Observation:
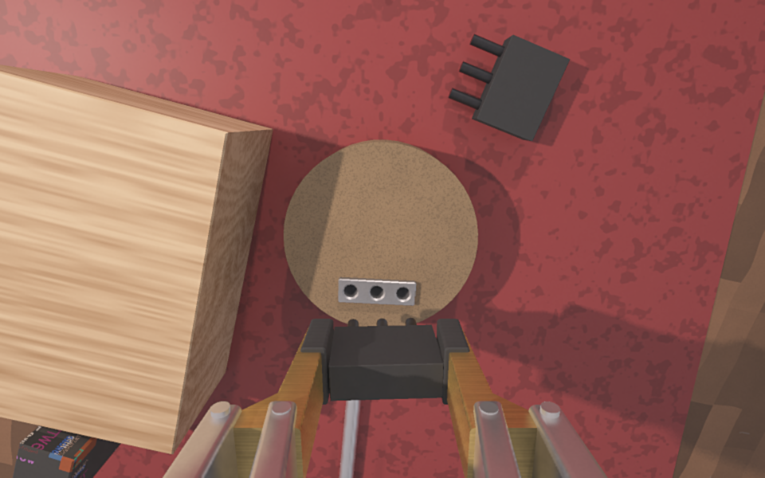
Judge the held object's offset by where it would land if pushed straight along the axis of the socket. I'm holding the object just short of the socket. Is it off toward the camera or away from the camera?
It's off away from the camera.

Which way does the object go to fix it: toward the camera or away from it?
Toward the camera, 6 mm.

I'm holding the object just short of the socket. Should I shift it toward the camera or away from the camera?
I should shift it toward the camera.

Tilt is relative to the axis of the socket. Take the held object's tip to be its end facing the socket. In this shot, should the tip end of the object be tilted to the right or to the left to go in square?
It should be tilted to the right.

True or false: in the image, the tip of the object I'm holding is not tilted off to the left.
False

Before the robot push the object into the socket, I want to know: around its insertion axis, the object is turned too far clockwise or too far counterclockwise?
Too far counterclockwise

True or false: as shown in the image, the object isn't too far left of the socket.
True
